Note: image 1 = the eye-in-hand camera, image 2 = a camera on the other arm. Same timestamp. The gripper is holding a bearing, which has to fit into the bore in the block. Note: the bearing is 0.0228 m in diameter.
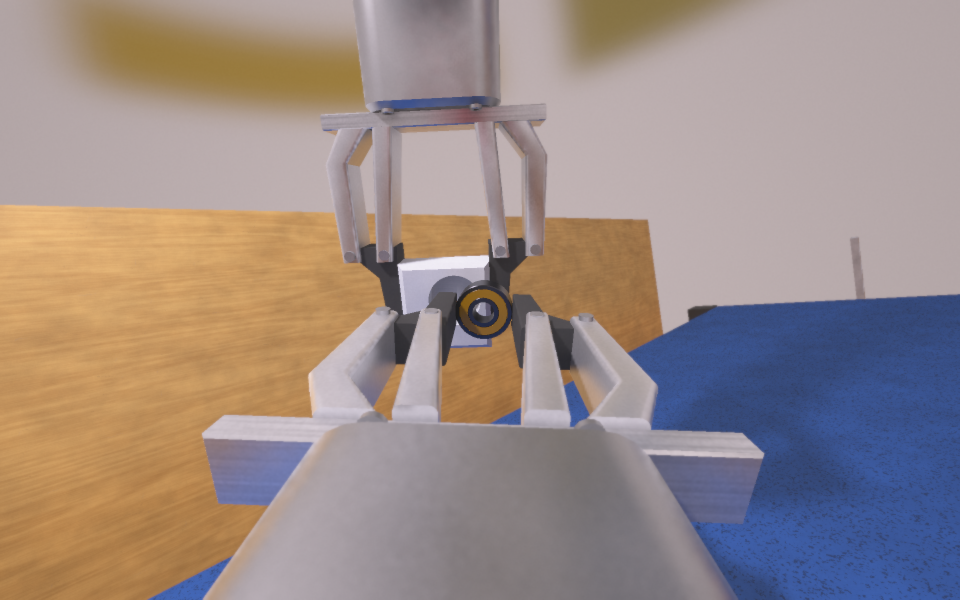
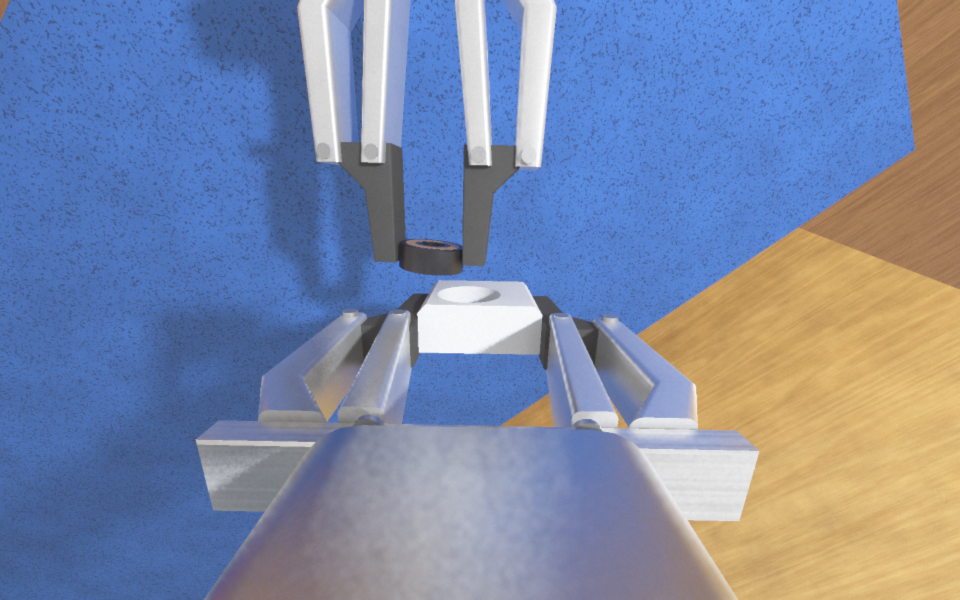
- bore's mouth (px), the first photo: (454, 300)
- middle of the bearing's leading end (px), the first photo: (485, 306)
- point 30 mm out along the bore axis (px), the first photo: (447, 326)
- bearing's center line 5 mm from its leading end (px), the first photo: (484, 310)
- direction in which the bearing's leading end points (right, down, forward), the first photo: [0.11, -0.29, 0.95]
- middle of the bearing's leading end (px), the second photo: (431, 267)
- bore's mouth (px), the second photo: (469, 293)
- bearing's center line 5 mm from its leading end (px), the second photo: (432, 253)
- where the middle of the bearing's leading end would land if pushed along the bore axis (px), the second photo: (431, 293)
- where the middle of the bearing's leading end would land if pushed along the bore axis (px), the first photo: (485, 299)
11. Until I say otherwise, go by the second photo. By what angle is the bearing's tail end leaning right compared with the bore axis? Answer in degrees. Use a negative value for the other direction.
5.3
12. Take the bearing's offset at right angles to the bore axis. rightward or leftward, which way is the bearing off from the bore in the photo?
leftward
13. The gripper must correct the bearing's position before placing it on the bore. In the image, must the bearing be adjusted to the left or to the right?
To the right
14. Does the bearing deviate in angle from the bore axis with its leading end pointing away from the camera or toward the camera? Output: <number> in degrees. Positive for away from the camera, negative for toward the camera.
1.7
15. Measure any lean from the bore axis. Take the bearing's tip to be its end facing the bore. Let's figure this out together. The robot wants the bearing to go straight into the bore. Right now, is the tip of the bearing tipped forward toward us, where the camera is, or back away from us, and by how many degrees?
Back away from us, 1.7 degrees.
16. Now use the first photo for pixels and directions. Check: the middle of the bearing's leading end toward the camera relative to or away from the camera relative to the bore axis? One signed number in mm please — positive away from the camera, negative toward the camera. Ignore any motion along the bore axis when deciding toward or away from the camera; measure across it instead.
-2.5
